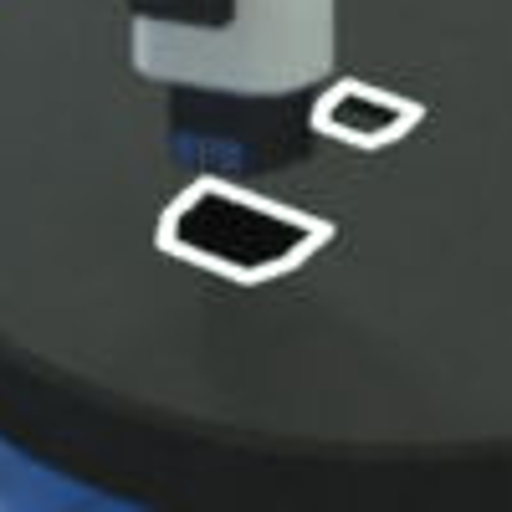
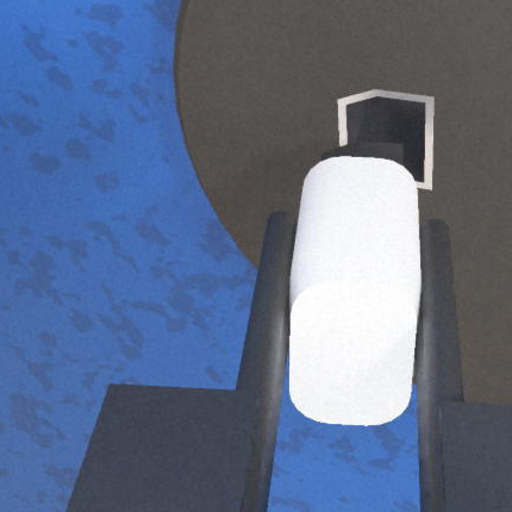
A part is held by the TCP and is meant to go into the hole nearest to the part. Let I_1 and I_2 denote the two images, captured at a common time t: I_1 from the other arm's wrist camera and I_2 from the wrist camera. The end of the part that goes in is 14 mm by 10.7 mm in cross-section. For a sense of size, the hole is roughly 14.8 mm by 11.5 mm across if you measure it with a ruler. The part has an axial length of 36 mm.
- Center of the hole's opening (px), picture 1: [235, 233]
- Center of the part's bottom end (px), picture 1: [235, 158]
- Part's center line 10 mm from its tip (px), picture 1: [234, 71]
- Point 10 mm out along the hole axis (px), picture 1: [239, 160]
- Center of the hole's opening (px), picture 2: [385, 138]
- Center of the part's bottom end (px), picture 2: [360, 186]
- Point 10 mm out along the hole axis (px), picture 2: [369, 183]
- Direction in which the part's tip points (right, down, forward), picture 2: [0.03, -0.44, 0.90]
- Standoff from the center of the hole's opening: 10.8 mm
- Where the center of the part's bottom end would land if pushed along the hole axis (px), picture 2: [378, 137]
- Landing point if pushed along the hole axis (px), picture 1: [230, 237]

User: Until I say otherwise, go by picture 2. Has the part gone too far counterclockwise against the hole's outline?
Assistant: No

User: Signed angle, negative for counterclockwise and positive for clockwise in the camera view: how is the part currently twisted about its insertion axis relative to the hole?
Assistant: 2°

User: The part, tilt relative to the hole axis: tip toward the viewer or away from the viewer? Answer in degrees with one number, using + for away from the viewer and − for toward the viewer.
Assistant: +15

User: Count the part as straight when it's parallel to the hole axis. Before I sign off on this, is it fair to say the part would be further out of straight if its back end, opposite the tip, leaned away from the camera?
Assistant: No

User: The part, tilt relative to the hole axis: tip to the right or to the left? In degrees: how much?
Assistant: Left, 9°

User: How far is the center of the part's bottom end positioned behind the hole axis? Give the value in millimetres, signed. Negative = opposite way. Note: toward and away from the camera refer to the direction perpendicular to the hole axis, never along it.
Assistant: +0.3

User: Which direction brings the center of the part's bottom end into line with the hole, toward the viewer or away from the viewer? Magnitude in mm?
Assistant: Toward, 0.3 mm
